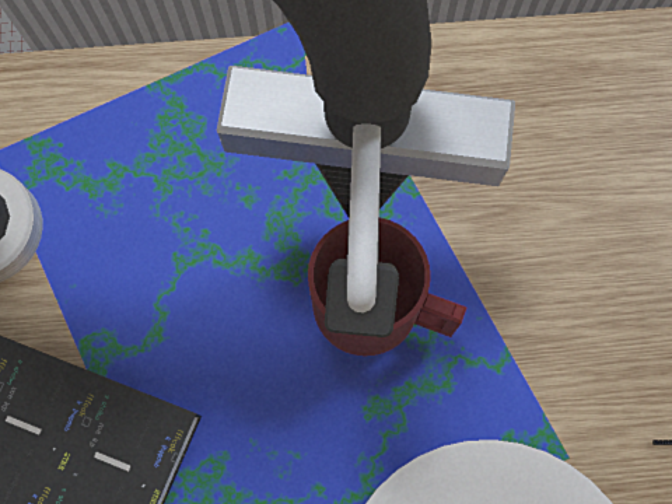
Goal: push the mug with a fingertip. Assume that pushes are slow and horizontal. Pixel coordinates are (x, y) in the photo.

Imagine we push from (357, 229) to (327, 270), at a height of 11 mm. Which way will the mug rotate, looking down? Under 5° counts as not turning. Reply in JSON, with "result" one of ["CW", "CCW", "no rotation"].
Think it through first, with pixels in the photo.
In the photo, it goes mostly down.
The center of mass is at (374, 295). Projected to the push's height, it's at (373, 303).
The push's line passes left of the center of mass.
Pushing down, left of the center of mass, turns it counterclockwise.
Answer: {"result": "CCW"}
